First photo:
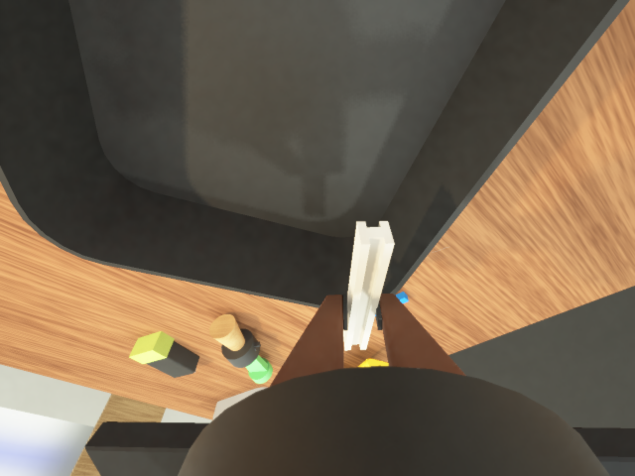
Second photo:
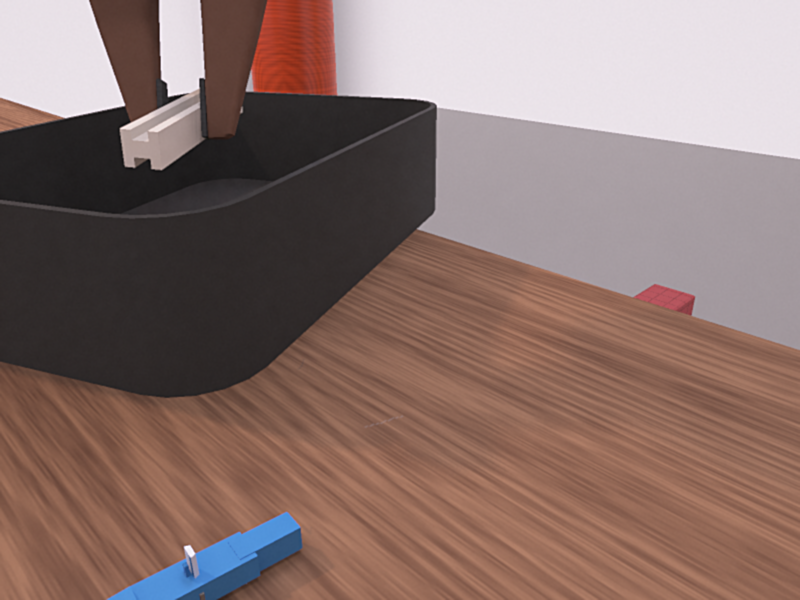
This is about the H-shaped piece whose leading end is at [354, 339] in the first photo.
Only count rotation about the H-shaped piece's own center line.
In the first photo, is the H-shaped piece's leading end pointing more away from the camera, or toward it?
Away
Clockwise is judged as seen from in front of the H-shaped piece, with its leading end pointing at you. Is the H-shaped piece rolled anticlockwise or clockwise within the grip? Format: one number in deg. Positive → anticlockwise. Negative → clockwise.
-4.6
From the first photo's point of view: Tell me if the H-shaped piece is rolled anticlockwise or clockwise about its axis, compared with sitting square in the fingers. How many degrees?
4.6° anticlockwise
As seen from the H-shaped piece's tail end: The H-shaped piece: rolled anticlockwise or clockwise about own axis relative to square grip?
Anticlockwise
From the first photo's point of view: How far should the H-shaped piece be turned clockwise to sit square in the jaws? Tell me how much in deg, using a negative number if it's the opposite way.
4.6
